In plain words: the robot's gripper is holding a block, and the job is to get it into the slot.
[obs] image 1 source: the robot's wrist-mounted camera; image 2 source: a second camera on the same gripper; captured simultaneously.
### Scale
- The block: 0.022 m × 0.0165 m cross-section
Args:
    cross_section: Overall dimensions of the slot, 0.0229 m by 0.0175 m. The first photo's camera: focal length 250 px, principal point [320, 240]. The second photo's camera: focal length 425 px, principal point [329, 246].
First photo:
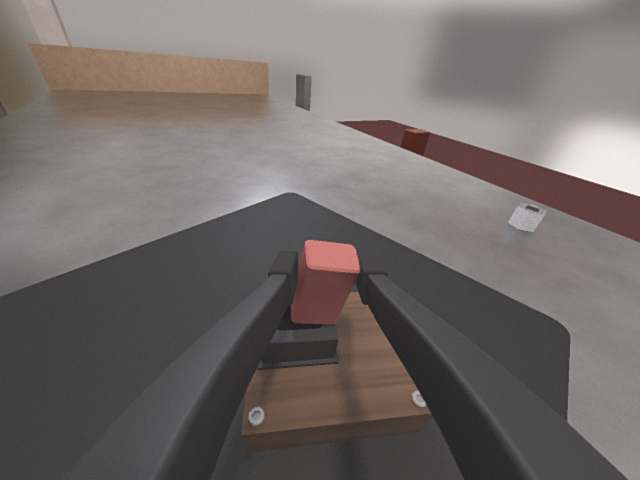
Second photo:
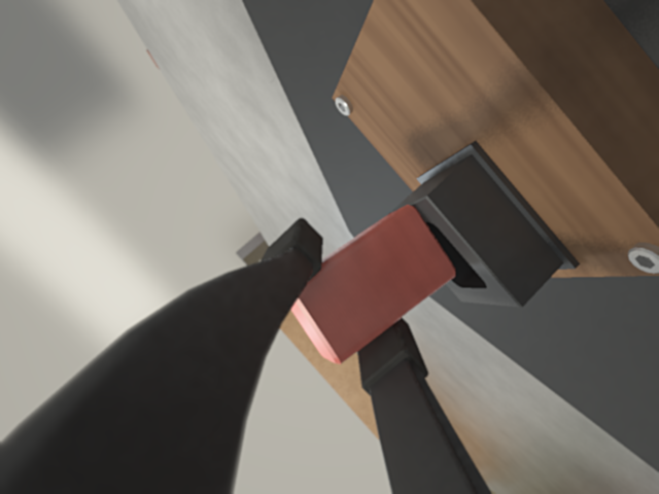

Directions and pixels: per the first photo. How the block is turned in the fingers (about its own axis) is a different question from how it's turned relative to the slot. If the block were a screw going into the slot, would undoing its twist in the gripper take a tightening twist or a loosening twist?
It would take a tightening twist of 6 degrees.
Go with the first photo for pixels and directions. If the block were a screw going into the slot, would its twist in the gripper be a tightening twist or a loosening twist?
It would be a loosening twist of 6 degrees.
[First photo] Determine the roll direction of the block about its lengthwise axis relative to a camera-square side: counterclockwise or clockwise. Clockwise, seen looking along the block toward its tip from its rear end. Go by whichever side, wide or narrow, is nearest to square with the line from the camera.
counterclockwise
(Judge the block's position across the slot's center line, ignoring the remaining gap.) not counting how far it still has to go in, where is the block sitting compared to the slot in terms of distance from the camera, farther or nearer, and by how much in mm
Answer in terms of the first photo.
farther, 1.6 mm
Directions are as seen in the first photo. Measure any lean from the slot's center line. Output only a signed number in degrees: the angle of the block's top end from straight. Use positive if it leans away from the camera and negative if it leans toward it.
-4
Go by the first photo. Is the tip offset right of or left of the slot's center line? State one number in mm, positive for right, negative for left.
7.0
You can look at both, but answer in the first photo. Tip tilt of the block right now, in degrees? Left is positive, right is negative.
+9°
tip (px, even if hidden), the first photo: [312, 309]
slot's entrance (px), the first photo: [298, 314]
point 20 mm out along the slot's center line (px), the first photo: [299, 285]
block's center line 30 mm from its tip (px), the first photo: [328, 268]
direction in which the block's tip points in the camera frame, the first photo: [-0.23, 0.75, 0.62]
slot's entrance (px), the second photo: [445, 256]
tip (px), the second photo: [422, 242]
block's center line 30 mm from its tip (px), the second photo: [333, 306]
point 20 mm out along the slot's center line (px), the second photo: [393, 307]
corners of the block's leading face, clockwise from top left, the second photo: [391, 216], [414, 204], [457, 272], [429, 275]
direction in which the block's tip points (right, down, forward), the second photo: [0.80, -0.53, 0.27]
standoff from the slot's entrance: 2.1 mm
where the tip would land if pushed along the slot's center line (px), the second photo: [427, 237]
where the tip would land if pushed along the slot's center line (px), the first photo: [312, 312]
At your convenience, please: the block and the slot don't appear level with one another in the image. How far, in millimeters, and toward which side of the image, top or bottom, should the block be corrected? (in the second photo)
Toward the bottom, 7.1 mm
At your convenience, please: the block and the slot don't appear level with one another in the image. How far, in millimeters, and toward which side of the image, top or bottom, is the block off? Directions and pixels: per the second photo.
Toward the top, 7.1 mm
